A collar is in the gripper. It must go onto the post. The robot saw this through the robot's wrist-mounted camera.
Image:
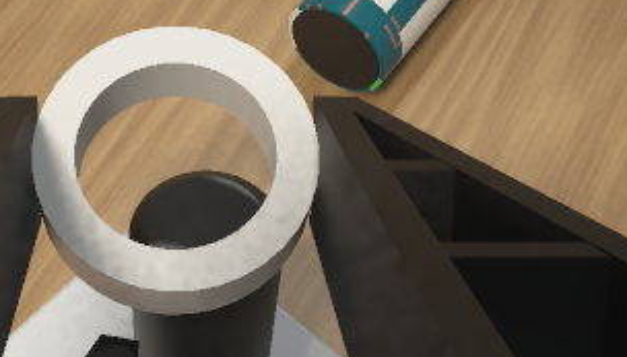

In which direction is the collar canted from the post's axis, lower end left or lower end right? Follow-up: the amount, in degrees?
left, 1°

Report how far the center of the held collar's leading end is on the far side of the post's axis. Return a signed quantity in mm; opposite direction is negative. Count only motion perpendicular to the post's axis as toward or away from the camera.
-0.2

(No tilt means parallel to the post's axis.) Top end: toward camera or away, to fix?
away

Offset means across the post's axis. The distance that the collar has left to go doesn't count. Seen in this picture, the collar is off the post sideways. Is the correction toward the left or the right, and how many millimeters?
Toward the right, 3.5 mm
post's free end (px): (207, 227)
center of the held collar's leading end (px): (174, 183)
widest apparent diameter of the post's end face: 121 px
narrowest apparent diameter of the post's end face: 105 px
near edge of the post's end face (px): (206, 281)
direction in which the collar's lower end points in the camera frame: [-0.01, 0.38, 0.92]
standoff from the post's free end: 9.1 mm
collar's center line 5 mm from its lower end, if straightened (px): (174, 157)
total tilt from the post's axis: 10°
